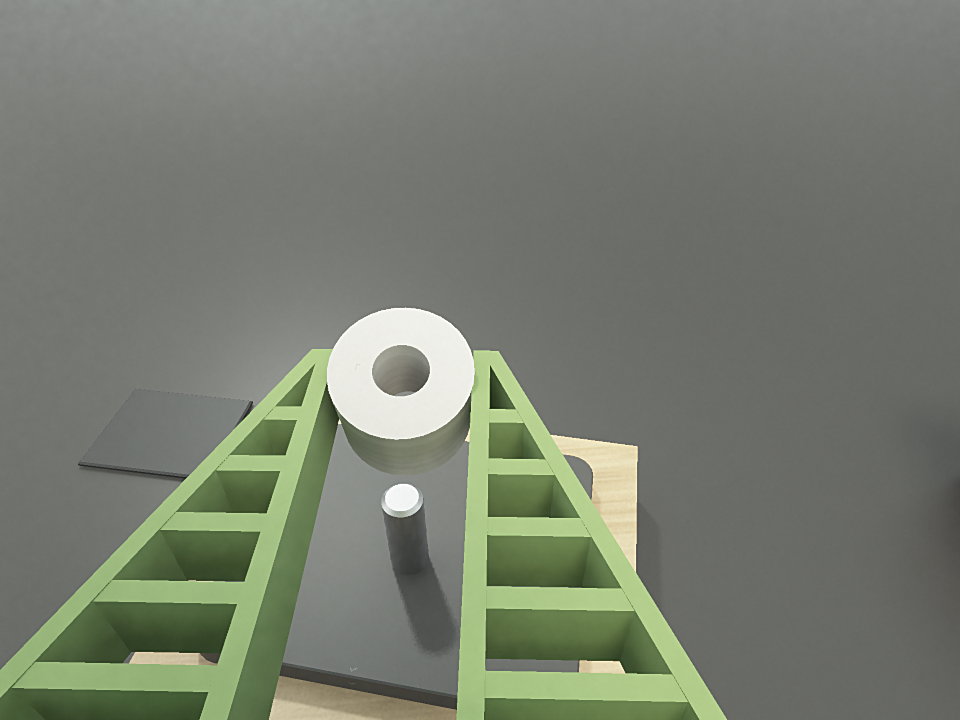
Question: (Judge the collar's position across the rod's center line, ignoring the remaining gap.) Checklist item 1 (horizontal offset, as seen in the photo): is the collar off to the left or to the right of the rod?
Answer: Right
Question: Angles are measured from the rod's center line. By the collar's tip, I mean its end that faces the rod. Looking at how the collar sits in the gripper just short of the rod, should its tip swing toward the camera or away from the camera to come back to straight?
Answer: Its tip should swing 21° toward the camera.
